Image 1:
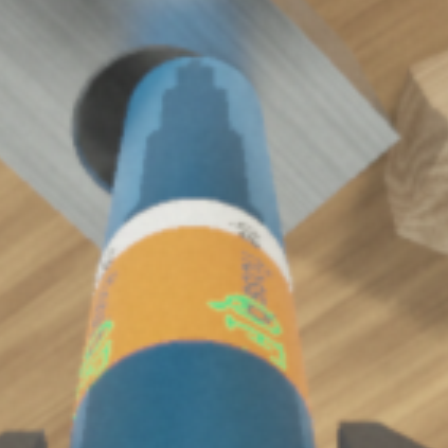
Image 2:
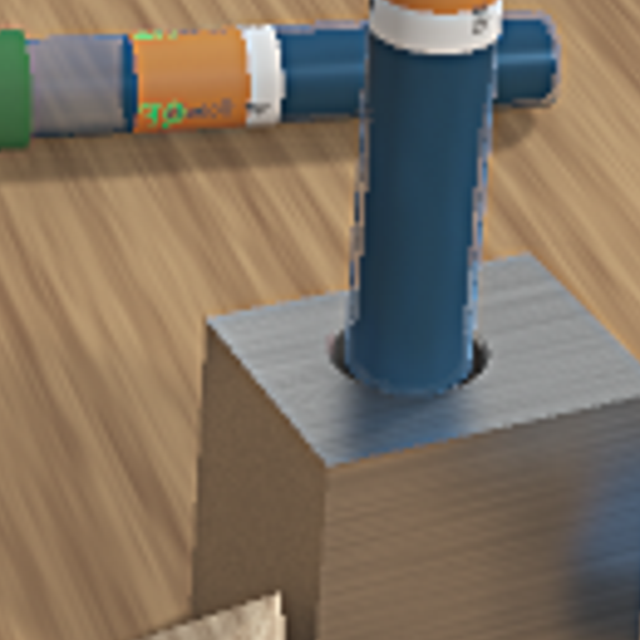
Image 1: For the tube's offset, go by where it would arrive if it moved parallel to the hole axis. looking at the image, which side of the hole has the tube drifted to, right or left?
right
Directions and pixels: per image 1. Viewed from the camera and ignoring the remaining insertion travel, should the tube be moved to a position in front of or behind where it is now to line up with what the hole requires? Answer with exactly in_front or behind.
behind
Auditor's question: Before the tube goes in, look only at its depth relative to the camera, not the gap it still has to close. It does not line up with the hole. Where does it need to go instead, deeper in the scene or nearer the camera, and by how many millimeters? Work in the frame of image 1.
Deeper in the scene, 1.2 mm
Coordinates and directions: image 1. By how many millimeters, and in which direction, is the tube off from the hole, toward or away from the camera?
1.2 mm toward the camera
